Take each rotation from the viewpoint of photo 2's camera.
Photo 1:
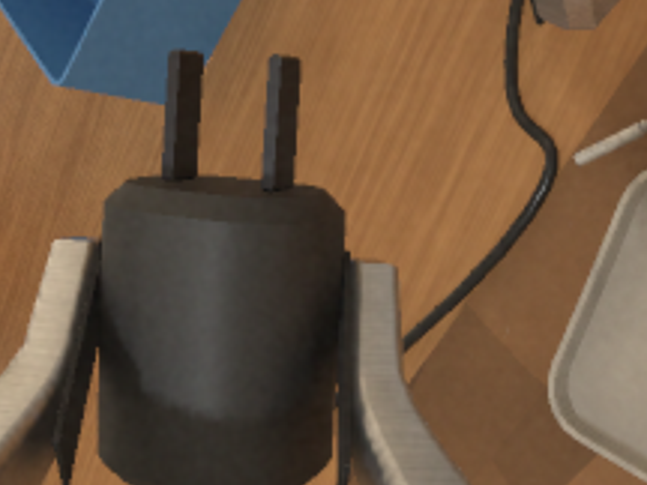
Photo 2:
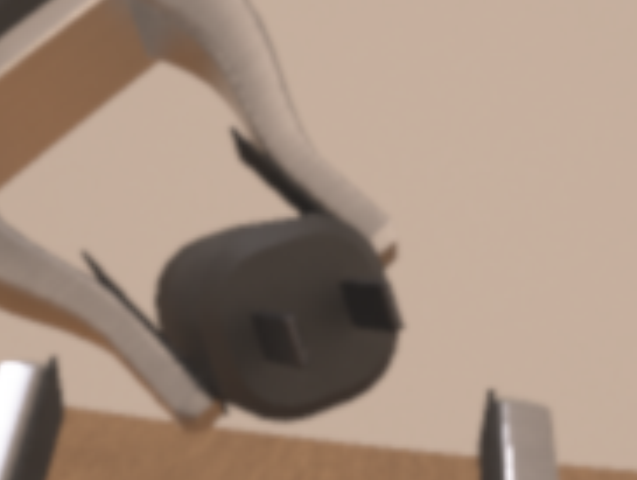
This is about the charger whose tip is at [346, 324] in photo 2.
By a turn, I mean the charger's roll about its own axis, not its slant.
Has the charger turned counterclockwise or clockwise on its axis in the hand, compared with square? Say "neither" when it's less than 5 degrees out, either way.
Clockwise
